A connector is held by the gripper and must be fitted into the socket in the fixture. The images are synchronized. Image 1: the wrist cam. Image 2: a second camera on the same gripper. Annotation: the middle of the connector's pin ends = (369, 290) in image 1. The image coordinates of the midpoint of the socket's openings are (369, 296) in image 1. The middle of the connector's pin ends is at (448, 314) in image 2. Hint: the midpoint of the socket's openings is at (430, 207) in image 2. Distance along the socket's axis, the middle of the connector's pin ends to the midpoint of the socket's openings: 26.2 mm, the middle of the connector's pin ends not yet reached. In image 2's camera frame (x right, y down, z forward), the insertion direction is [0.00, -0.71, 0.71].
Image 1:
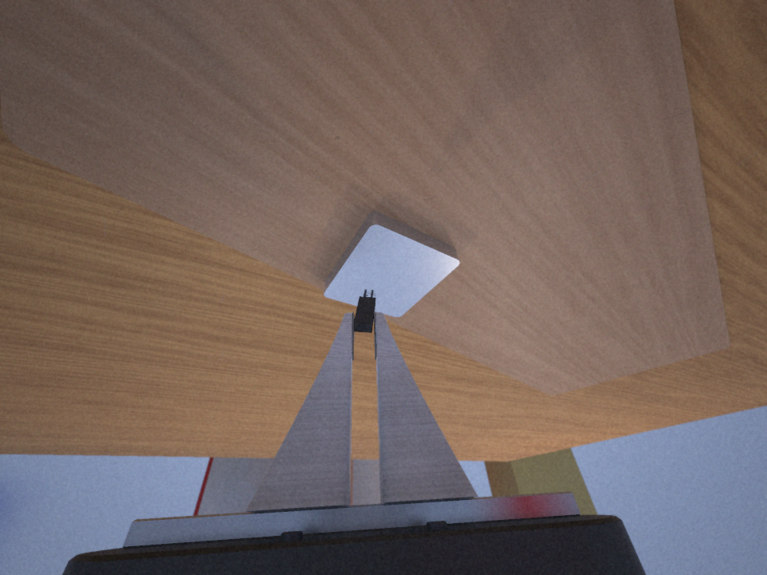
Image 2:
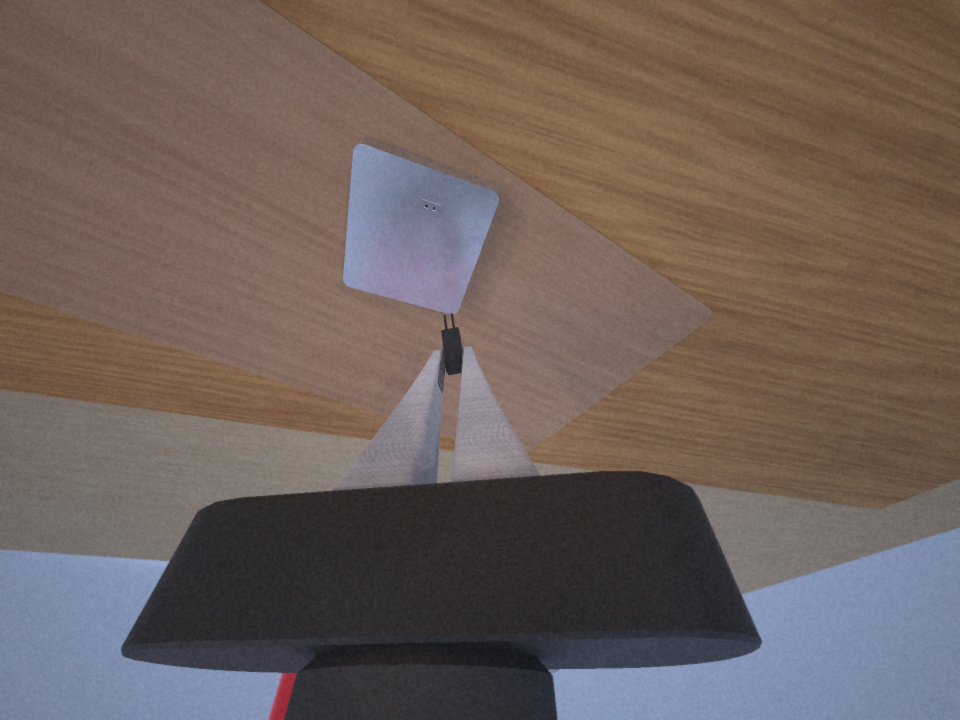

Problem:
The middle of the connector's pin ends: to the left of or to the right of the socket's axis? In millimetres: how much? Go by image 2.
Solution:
Right, 16.0 mm
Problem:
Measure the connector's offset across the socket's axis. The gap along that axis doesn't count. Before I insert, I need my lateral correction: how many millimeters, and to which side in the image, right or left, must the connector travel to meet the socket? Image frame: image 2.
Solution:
16.0 mm, left
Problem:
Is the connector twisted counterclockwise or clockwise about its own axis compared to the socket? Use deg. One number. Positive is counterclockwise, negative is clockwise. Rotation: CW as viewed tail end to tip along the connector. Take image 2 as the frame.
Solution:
+28
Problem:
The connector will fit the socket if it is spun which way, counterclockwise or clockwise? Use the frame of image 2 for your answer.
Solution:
clockwise
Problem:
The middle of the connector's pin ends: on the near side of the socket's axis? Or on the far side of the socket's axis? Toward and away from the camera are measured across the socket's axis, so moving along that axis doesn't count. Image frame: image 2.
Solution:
Far side
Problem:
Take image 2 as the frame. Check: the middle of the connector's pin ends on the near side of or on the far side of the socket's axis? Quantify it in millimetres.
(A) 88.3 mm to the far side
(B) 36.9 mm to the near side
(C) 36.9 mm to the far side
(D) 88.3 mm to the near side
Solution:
C
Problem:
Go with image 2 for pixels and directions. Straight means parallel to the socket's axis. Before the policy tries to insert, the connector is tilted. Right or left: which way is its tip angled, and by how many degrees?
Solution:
Left, 13 degrees
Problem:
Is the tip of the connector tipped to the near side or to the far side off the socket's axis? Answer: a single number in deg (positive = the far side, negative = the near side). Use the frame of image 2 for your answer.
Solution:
-15
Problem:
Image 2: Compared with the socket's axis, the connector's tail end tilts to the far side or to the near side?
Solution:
Far side
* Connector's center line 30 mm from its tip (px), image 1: (362, 328)
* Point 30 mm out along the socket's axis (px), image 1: (370, 335)
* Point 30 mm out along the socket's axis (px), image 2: (422, 239)
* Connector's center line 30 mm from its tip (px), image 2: (456, 371)
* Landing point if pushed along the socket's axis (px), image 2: (451, 283)
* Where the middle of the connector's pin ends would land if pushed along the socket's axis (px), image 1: (368, 254)
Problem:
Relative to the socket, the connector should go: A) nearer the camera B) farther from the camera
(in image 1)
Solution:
B
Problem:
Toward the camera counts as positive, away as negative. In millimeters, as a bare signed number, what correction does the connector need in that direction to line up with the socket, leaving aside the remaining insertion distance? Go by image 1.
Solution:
-40.2
